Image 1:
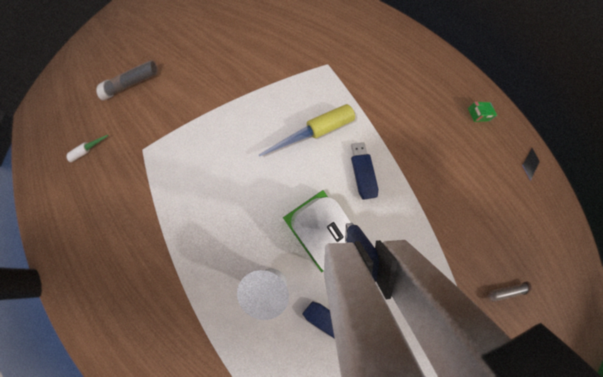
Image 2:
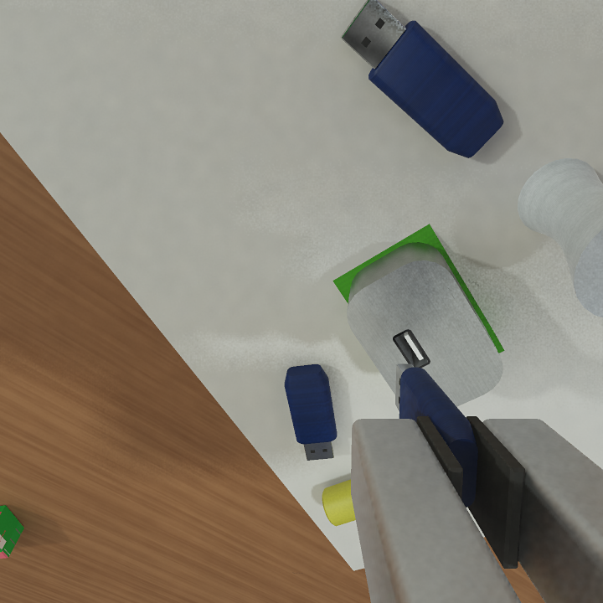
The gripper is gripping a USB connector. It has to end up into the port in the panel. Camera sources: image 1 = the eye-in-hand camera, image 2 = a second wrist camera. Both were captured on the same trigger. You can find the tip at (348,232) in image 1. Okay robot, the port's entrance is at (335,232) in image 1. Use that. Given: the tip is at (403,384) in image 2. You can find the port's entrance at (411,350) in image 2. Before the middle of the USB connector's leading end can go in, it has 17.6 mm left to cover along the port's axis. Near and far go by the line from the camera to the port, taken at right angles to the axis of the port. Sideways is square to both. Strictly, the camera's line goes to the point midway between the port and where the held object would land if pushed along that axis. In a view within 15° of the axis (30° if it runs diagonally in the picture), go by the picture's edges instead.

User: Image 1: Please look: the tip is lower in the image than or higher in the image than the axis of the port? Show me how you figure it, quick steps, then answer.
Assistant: Tip at (348,232), port at (335,232)
Gap along the axis ≈ 17.6 mm
Pushed straight in, it lands at (340,228)
Its miss has a component of 4.8 px up in the image
Scale that way ≈ 1.46 px/mm
Offset = 4.8 / 1.46 = 3.3 mm
Answer: higher
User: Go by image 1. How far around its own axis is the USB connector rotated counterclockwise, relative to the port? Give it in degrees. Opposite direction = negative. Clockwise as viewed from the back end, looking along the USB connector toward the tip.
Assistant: -33
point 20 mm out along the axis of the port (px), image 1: (344,236)
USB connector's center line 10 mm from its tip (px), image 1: (352,237)
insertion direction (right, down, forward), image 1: [-0.14, 0.06, 0.99]
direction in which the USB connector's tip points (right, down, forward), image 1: [0.00, -0.16, 0.99]
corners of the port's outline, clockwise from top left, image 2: (394,338), (408,330), (428,362), (414,369)
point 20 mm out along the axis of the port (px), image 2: (416,383)
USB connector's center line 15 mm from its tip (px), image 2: (416,403)
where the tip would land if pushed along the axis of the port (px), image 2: (400,355)
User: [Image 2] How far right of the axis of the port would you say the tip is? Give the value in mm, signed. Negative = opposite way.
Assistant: -3.6
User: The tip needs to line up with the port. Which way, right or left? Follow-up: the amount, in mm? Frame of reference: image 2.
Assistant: right, 3.6 mm
